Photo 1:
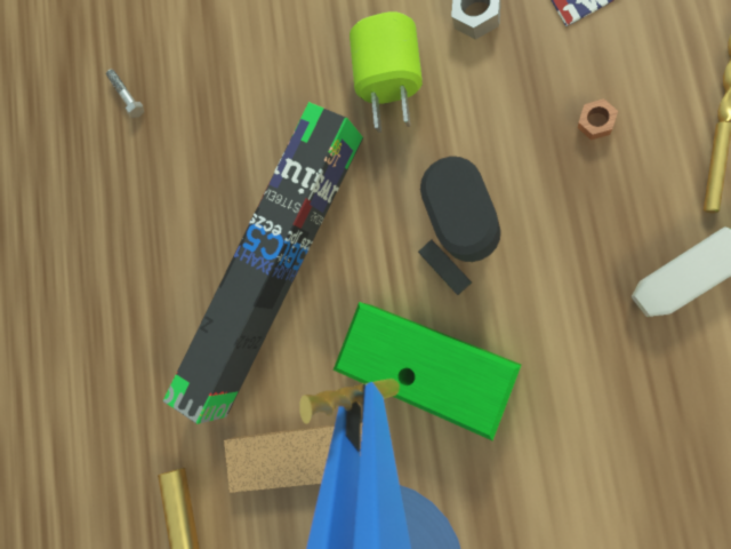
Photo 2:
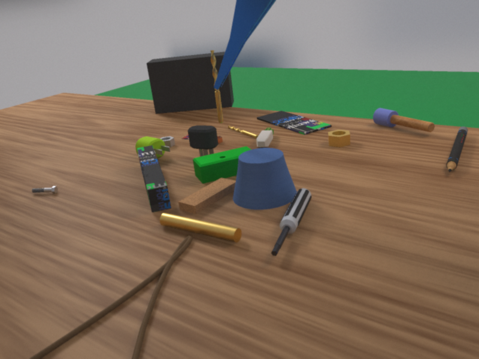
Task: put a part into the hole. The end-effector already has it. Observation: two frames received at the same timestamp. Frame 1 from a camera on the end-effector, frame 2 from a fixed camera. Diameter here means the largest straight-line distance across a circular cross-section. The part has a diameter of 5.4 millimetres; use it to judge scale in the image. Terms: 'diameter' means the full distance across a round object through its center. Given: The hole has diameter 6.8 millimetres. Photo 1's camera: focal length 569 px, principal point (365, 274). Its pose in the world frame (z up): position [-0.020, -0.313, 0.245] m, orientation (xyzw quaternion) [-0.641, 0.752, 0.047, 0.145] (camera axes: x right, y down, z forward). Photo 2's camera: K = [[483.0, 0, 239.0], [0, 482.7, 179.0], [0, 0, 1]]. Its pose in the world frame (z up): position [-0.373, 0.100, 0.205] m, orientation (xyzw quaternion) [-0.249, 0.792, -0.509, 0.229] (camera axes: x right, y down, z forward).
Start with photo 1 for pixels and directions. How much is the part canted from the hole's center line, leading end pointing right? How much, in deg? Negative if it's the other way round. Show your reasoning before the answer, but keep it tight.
Leading end at (391, 387)
50 mm back along its center line: (345, 399)
If it were straight, that would be at (340, 403)
The difference has a component of 4.5 px right
At about 4.12 px/mm, that's 4.5 / 4.12 = 1.1 mm
Its back end leans asin(1.1 / 50) = 1° that way, so its leading end points left
So: -1
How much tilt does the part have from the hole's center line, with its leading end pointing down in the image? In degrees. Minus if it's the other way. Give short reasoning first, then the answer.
Leading end at (391, 387)
50 mm back along its center line: (345, 399)
If it were straight, that would be at (340, 403)
The difference has a component of 4.2 px up in the image
At about 4.43 px/mm, that's 4.2 / 4.43 = 0.9 mm
Its back end leans asin(0.9 / 50) = 1° that way, so its leading end points down in the image
So: +1
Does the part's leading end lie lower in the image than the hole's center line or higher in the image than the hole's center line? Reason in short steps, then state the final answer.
Leading end at (391, 387), hole at (406, 376)
Gap along the axis ≈ 38.9 mm
Pushed straight in, it lands at (415, 379)
Its miss has a component of 2.9 px down in the image
Scale that way ≈ 2.67 px/mm
Offset = 2.9 / 2.67 = 1.1 mm
So: lower
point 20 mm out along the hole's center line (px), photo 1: (394, 379)
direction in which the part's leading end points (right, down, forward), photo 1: [0.26, 0.14, 0.96]
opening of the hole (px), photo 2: (222, 157)
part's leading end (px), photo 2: (221, 122)
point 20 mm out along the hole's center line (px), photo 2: (220, 139)
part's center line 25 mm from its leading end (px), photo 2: (218, 99)
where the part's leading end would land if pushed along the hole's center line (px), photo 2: (225, 156)
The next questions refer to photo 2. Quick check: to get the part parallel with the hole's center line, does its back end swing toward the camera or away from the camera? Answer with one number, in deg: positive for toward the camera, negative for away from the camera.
+2
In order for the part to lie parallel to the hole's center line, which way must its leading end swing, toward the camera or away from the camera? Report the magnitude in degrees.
2 degrees away
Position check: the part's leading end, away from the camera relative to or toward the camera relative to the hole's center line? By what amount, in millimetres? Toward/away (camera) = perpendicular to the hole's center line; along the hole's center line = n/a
1.3 mm away
